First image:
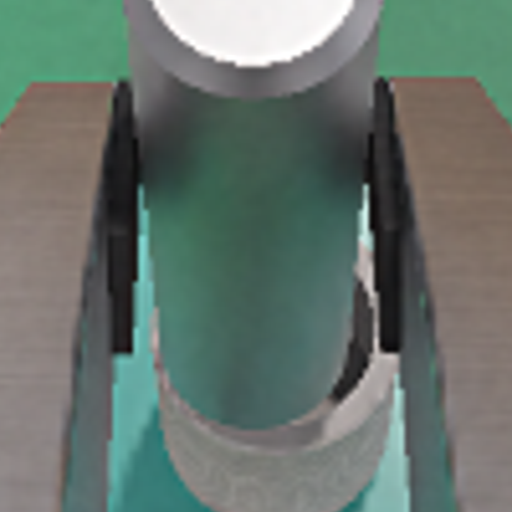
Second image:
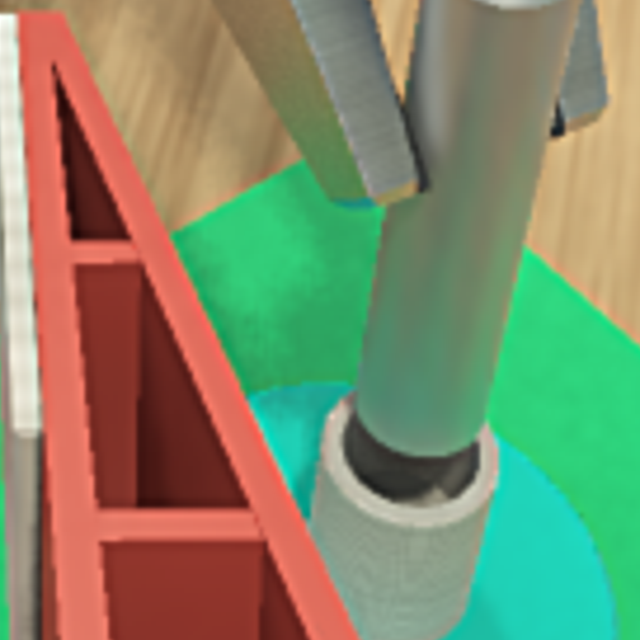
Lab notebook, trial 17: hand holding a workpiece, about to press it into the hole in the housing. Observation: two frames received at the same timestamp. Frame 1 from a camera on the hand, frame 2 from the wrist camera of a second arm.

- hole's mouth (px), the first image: x=276, y=328
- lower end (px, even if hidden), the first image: x=253, y=340
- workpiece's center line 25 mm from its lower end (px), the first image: x=253, y=238
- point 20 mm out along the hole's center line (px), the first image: x=277, y=250
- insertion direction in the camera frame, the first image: [0.00, 0.44, 0.90]
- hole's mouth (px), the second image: x=410, y=448
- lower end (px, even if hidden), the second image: x=418, y=409
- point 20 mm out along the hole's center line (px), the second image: x=432, y=338
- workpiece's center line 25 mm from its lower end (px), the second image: x=446, y=269
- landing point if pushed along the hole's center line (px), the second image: x=414, y=429
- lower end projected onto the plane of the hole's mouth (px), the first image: x=254, y=353

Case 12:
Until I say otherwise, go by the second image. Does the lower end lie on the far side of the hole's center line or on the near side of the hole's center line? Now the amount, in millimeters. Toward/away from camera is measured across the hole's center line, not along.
far side, 2.7 mm

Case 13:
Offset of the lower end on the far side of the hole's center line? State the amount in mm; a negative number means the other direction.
+2.7

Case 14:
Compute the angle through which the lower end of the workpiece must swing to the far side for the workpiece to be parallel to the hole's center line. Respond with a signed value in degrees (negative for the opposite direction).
0

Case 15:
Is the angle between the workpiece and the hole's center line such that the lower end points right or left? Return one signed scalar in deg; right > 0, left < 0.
0
